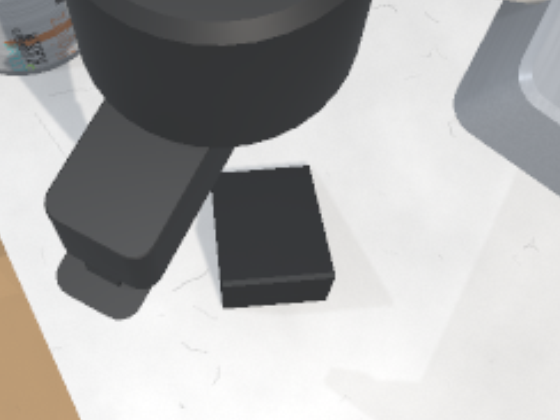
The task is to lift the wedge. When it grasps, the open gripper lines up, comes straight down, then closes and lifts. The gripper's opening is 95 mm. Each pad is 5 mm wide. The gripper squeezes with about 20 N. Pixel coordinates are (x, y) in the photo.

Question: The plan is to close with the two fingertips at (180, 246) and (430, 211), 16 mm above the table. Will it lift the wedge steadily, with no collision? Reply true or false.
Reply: true
